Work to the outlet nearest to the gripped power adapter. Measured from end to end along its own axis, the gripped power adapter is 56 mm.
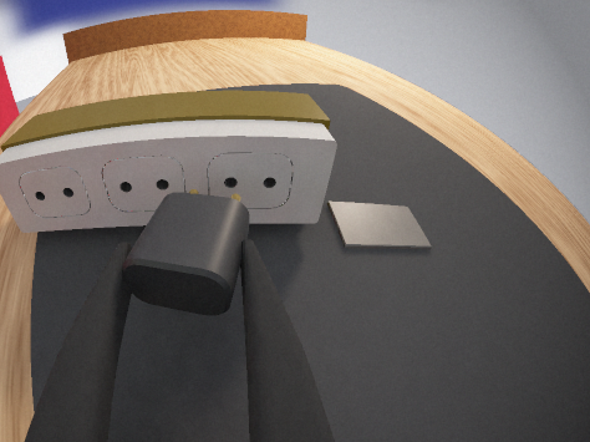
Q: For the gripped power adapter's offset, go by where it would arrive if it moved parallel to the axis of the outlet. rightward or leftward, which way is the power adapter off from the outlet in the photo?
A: leftward

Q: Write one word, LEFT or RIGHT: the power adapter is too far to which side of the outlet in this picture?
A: LEFT

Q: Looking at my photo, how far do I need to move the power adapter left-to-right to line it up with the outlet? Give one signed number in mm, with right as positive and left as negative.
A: +17 mm

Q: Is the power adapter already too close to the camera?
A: Yes

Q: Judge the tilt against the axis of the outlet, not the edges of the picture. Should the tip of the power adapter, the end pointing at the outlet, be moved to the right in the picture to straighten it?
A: No

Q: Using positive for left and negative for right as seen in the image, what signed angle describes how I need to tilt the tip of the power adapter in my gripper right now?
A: 13°

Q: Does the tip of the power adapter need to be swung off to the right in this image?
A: No.

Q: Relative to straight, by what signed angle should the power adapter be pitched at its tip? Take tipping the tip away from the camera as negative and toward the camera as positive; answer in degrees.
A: +4°
